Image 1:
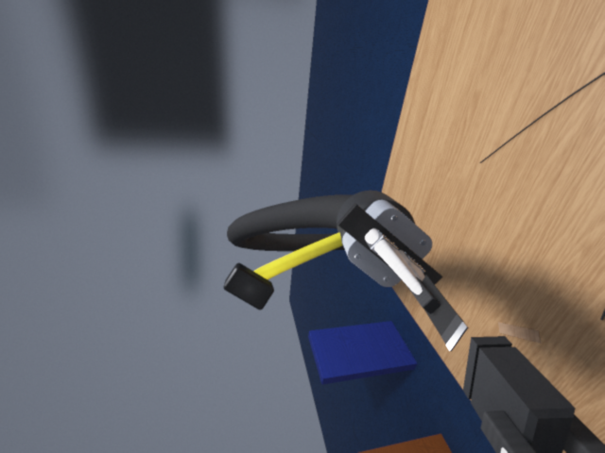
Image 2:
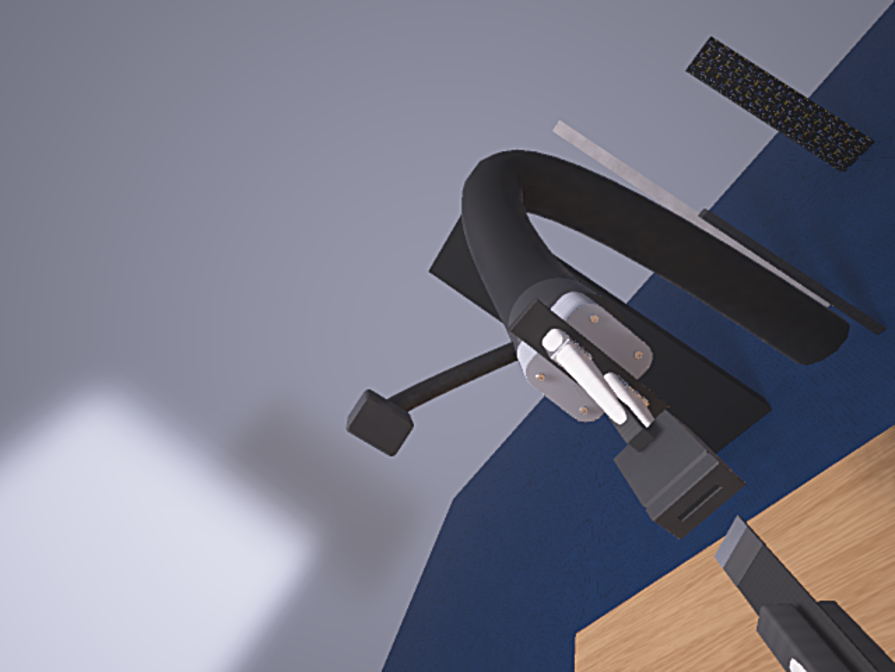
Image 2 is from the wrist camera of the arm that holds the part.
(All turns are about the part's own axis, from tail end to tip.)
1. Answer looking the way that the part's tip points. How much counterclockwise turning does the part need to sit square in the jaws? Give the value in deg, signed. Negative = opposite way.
17
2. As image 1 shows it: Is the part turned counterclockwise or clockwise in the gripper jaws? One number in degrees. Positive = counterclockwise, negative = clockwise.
17
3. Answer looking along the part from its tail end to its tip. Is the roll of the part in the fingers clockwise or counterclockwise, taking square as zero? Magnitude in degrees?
clockwise, 17 deg
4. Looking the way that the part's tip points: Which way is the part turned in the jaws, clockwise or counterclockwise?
clockwise
